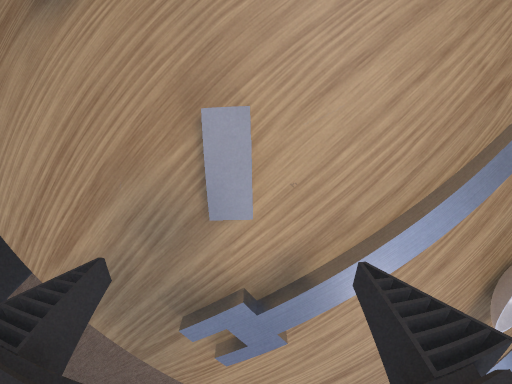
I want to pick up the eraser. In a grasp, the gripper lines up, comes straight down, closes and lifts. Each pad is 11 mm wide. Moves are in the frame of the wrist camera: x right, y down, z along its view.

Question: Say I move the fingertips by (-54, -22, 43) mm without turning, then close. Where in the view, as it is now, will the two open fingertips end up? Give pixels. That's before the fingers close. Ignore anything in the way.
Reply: (73, 206) and (225, 209)

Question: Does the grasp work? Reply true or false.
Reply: false
